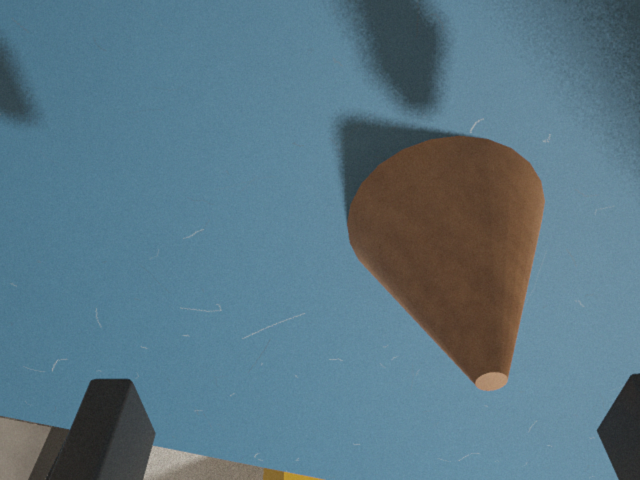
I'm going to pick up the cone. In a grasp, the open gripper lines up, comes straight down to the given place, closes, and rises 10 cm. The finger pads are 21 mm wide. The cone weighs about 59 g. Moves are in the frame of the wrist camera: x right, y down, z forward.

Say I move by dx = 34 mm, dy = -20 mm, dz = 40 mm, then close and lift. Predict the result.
It's held firmly, and lifts cleanly.
